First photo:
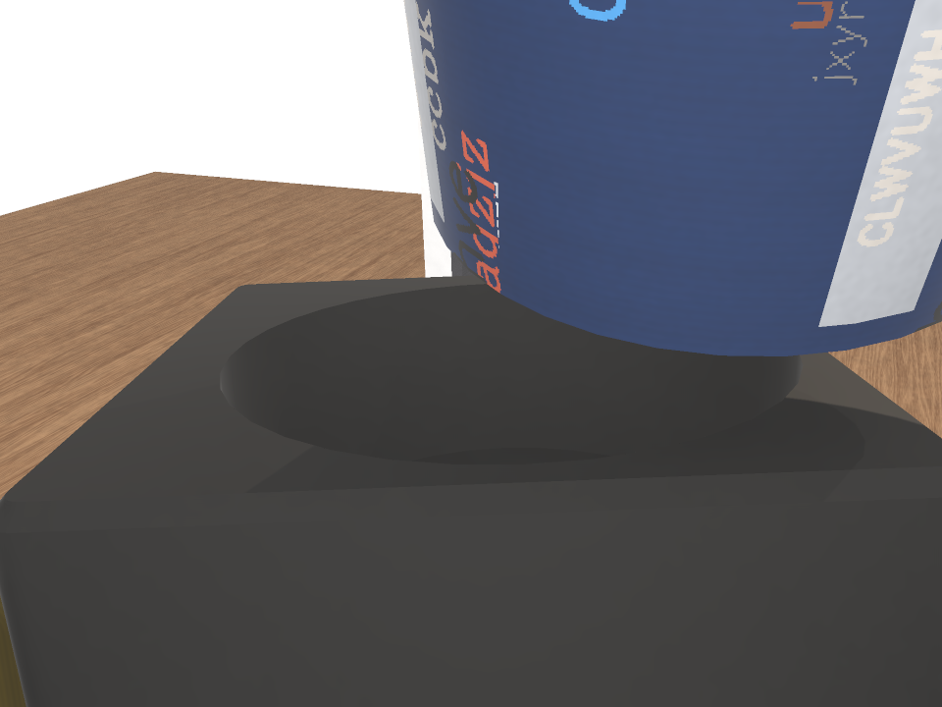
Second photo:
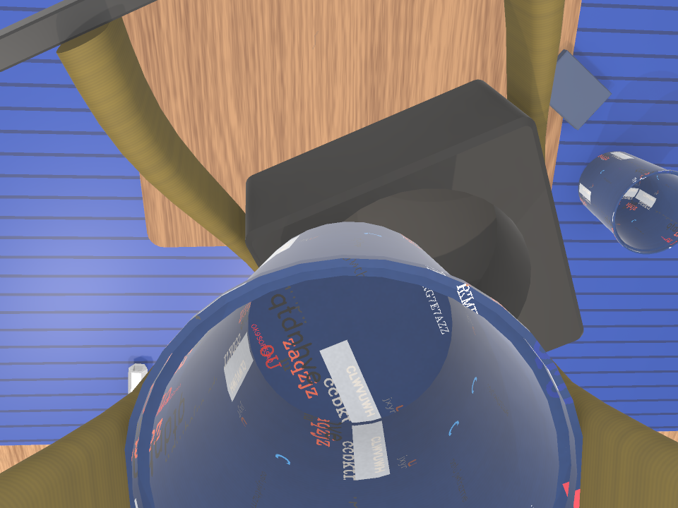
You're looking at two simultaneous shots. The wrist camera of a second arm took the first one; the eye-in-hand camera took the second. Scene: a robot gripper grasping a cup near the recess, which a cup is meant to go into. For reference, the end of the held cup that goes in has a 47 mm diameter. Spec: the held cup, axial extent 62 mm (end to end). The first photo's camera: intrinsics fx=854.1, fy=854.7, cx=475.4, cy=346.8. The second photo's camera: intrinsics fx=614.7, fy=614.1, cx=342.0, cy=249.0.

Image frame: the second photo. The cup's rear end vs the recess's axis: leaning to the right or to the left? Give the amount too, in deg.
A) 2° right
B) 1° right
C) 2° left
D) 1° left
C

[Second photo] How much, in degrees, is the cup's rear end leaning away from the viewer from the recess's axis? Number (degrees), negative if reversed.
-21

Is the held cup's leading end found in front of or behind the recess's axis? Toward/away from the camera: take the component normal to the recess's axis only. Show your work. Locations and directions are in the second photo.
The second photo: leading end at [350, 326], recess at [418, 294]
The first photo: leading end at [701, 187], recess at [506, 345]
Let g be the gap along the axis, d the offset away from the second photo's camera, and s the offset to the right in the second photo
s ≈ -17.8 mm
In the second photo it looks 0.7 mm out along the axis: 0.6 g + 0.8 d + 0.07 s = 0.7
In the first photo it looks 13.2 mm out along the axis: 0.96 g + 0.3 d + 0.01 s = 13.2
Solving: g = 17.2 mm, d = -10.5 mm
Answer: In front
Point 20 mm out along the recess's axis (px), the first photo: [501, 152]
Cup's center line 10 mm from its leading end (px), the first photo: [717, 73]
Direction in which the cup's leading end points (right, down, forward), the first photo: [0.04, 0.79, 0.61]
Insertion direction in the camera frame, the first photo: [0.04, 0.95, 0.30]
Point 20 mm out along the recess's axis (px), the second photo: [439, 344]
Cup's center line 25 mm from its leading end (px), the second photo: [351, 369]
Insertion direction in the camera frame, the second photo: [-0.13, -0.49, 0.86]
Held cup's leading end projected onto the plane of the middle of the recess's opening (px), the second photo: [340, 284]
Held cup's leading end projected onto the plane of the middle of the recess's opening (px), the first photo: [694, 376]

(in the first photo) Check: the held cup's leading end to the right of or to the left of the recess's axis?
Right
